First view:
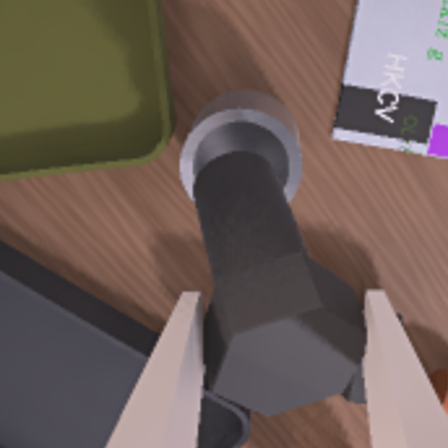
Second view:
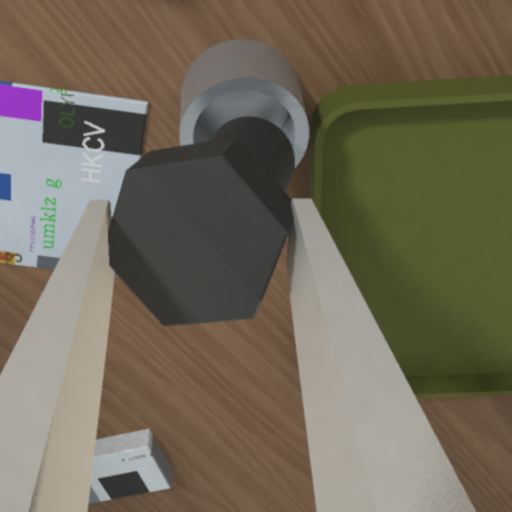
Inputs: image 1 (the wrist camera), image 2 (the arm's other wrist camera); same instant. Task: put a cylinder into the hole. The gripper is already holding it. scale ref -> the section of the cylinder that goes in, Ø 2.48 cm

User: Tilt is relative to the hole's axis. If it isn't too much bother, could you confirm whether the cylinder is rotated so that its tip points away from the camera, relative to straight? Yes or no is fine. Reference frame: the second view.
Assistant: Yes
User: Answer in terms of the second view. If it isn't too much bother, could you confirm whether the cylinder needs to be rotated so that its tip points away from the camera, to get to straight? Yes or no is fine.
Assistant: No
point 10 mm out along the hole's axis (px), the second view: (245, 155)
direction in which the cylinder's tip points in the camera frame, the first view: [-0.23, -0.73, 0.65]
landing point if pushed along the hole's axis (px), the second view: (248, 136)
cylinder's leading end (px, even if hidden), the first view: (234, 183)
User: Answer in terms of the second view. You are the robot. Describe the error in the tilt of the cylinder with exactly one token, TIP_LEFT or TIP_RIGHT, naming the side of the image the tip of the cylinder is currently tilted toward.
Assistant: TIP_RIGHT
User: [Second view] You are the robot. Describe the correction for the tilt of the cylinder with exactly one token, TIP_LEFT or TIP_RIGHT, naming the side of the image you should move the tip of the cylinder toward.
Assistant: TIP_LEFT
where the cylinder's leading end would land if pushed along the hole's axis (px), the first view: (236, 168)
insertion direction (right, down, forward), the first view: [0.00, -0.52, 0.85]
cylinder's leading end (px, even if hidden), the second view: (250, 159)
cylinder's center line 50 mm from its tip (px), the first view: (273, 306)
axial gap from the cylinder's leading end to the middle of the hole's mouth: 0.0128 m
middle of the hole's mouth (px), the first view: (240, 167)
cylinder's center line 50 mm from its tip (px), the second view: (211, 216)
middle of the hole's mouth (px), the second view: (244, 137)
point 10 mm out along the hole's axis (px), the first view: (239, 178)
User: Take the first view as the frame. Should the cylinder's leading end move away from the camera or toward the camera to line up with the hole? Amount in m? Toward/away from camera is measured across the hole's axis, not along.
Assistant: toward, 0.0005 m
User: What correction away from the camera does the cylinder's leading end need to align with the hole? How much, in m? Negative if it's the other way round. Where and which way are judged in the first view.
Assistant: -0.0005
